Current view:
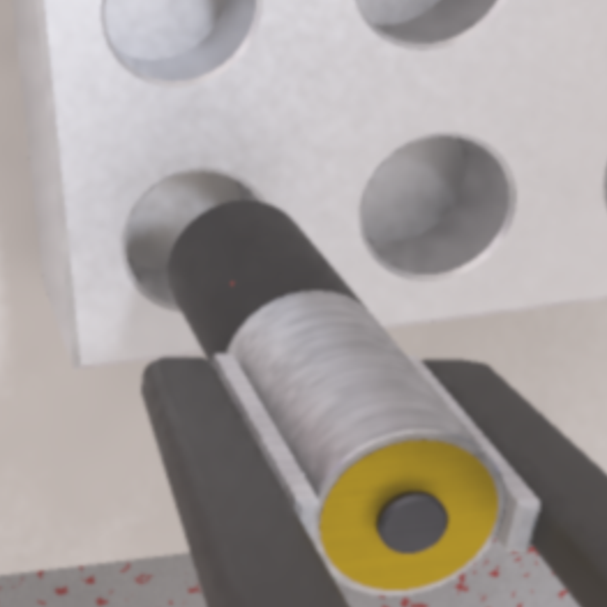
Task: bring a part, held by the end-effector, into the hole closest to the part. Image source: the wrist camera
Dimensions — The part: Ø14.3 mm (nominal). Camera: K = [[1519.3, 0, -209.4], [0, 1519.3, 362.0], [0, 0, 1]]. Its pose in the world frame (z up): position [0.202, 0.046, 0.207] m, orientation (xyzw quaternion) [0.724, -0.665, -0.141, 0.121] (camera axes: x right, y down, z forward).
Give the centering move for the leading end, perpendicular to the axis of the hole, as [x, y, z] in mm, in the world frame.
[-0.3, 2.2, 0.0]

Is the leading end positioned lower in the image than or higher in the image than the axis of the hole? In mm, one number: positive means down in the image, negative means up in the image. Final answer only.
-0.1

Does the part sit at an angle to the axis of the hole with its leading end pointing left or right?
Left

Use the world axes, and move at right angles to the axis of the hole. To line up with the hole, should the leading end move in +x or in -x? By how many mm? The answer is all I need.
-x, 0.3 mm

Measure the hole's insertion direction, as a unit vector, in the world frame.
[0.00, 0.00, -1.00]

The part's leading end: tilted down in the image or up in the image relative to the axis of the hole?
Up

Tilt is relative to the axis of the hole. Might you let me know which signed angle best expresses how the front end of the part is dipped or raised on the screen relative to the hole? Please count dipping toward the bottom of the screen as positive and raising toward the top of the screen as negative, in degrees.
-4°
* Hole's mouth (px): (197, 241)
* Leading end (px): (236, 264)
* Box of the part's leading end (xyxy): [166, 198, 306, 327]
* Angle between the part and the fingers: 0 deg
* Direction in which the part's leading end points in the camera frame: [0.01, -0.43, 0.90]
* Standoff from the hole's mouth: 8.3 mm
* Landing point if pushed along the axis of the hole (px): (218, 241)
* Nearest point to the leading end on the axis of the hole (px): (214, 264)
